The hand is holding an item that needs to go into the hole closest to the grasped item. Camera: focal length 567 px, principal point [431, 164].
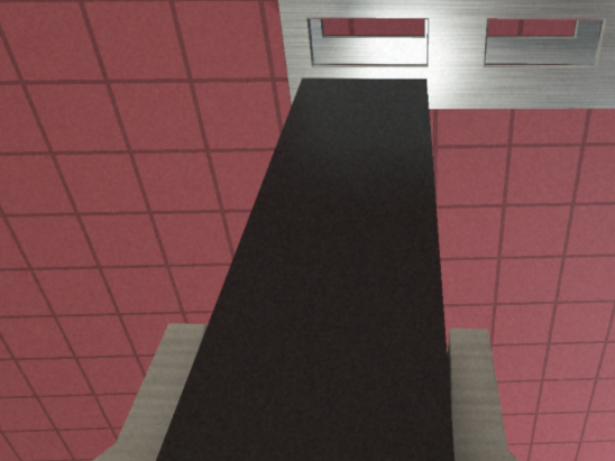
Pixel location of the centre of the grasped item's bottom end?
[365, 97]
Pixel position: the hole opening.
[369, 43]
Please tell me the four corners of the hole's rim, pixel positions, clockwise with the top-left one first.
[309, 19], [427, 20], [426, 65], [313, 65]
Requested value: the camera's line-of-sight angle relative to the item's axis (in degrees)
26 deg
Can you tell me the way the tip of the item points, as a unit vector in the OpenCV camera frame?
[-0.04, -0.54, 0.84]
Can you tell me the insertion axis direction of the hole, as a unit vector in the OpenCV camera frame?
[-0.04, -0.54, 0.84]
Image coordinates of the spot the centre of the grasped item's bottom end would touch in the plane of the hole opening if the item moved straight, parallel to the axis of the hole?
[372, 49]
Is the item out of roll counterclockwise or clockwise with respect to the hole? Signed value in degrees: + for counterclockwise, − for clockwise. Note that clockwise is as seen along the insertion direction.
0
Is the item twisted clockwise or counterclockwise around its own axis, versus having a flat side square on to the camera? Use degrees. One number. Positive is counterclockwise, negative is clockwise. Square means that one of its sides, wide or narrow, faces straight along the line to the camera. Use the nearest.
10
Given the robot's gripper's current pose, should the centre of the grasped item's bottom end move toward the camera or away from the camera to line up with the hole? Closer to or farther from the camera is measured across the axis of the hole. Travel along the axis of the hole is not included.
toward
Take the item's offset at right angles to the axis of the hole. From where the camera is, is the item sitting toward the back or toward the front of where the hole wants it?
back
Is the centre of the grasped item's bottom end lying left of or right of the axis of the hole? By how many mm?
right, 1.4 mm
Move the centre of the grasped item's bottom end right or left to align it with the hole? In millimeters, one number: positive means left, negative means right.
1.4
